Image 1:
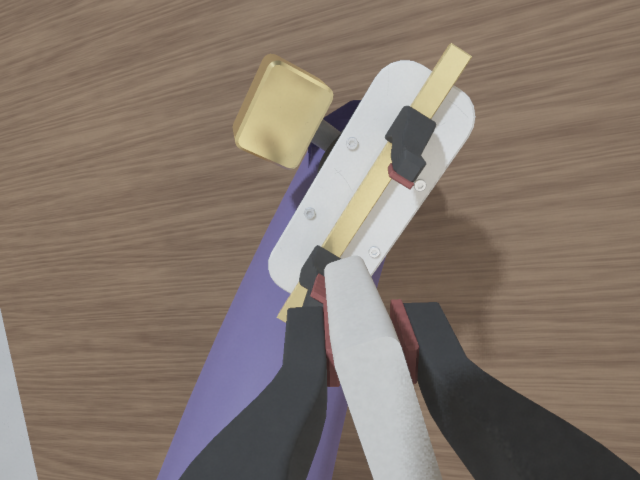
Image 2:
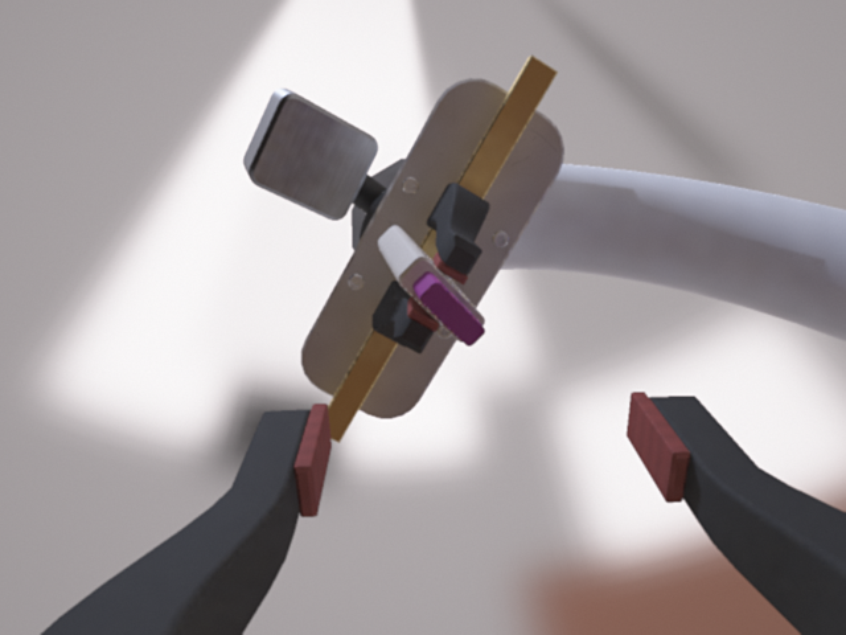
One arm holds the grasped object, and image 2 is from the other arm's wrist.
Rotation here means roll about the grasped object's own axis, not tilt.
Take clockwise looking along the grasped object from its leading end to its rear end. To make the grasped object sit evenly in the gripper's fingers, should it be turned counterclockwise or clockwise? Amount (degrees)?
counterclockwise, 16°

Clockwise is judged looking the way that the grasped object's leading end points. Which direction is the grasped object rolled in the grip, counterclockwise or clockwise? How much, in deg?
counterclockwise, 16°

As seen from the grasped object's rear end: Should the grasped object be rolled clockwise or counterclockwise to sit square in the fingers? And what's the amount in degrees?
clockwise, 16°

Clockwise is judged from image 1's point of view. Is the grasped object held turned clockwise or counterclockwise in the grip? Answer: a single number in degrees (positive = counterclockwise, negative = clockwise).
+16
